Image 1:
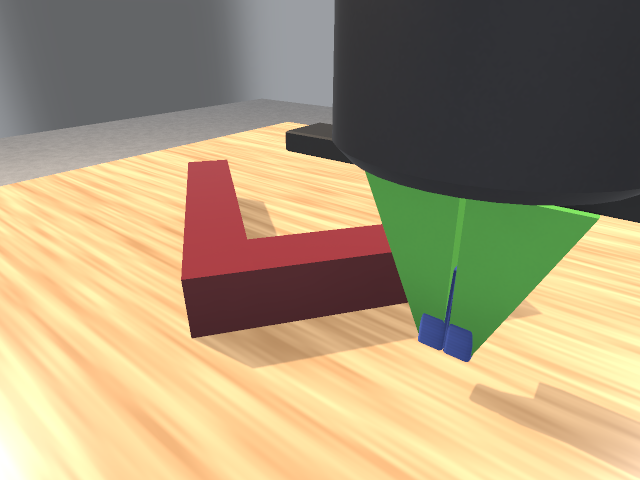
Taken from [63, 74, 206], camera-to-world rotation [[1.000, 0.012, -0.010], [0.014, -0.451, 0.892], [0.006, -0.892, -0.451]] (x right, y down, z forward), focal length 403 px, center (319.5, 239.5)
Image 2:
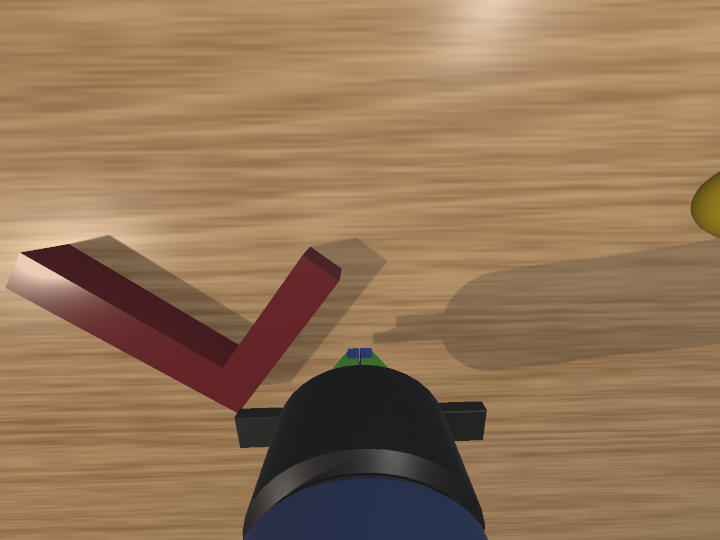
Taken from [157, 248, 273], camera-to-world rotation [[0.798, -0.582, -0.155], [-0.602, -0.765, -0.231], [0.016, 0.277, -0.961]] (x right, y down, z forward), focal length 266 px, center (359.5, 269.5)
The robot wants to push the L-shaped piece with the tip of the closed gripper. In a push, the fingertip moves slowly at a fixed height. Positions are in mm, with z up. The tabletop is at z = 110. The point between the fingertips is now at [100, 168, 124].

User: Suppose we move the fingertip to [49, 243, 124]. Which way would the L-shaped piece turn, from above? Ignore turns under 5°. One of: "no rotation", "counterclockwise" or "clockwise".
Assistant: counterclockwise
